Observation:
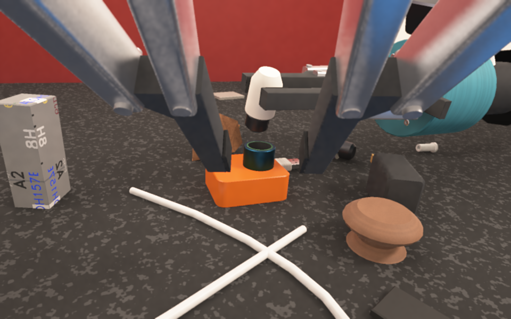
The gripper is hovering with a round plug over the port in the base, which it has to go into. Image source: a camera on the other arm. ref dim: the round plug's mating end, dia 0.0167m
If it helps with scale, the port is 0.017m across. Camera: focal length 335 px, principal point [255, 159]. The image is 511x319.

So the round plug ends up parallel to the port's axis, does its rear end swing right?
no

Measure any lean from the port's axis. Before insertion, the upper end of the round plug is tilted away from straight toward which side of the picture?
Right

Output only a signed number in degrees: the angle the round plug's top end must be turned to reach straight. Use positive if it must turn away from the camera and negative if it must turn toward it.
18

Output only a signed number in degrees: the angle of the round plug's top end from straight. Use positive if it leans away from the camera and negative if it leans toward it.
-18
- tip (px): [255, 127]
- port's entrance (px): [259, 145]
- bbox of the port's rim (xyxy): [247, 141, 271, 149]
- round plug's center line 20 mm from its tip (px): [261, 103]
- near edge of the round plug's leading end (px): [255, 132]
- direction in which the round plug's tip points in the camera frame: [-0.20, 0.75, 0.63]
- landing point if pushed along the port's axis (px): [254, 143]
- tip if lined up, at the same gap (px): [261, 129]
